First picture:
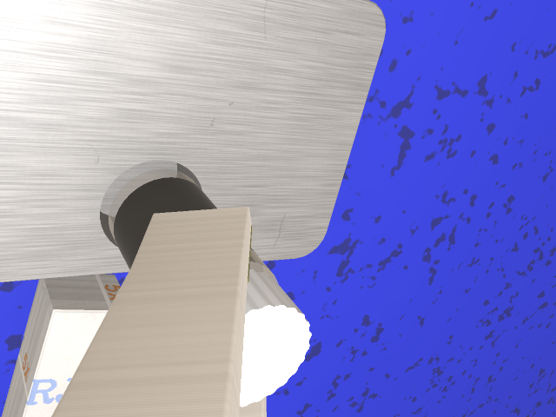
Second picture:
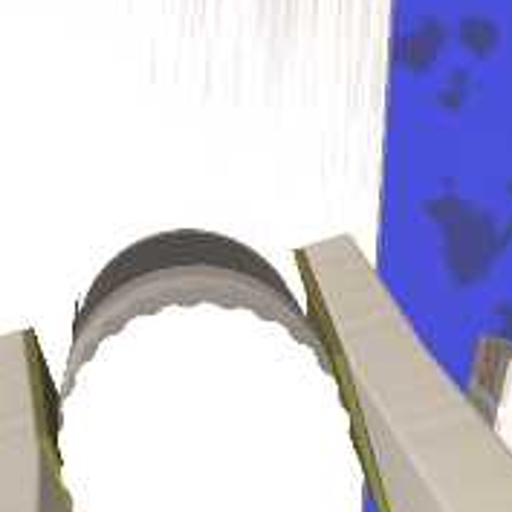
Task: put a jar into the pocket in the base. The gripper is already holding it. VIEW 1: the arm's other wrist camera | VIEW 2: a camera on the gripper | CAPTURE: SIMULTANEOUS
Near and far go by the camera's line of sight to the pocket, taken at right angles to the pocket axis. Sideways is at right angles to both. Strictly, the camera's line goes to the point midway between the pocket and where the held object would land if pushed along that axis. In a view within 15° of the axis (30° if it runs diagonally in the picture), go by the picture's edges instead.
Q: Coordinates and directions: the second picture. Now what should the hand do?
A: It's lined up and straight, so slide it straight in.
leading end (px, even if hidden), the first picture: [155, 209]
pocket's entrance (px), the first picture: [153, 208]
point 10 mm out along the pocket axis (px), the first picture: [165, 226]
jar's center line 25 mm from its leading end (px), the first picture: [188, 259]
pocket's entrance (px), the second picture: [196, 332]
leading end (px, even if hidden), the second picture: [188, 338]
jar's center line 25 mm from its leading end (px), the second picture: [194, 375]
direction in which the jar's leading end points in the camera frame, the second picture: [0.13, 0.01, 0.99]
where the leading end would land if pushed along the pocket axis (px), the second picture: [188, 335]
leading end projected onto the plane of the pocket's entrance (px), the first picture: [152, 205]
